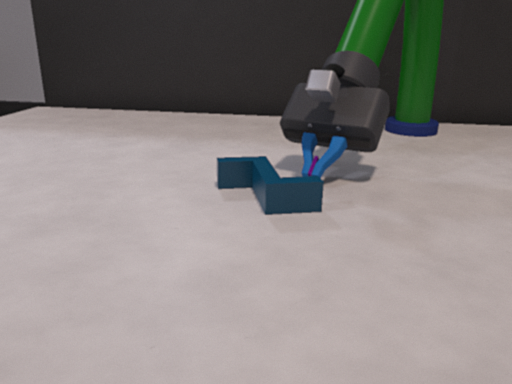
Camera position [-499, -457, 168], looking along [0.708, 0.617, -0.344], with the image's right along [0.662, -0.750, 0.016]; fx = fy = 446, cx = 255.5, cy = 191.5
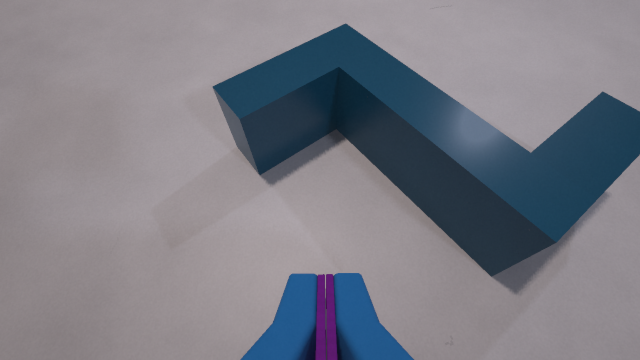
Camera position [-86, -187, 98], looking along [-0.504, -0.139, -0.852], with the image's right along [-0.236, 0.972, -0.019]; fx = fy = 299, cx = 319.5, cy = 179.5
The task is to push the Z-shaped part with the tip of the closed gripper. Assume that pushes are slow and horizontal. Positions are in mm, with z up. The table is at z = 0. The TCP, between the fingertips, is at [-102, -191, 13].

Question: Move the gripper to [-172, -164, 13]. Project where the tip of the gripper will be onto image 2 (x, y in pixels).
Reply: [437, 120]

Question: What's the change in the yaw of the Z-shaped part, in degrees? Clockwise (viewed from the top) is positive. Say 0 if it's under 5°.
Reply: -30

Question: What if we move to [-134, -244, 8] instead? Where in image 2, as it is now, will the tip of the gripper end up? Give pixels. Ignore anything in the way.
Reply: [205, 171]

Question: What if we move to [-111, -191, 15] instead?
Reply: [332, 258]
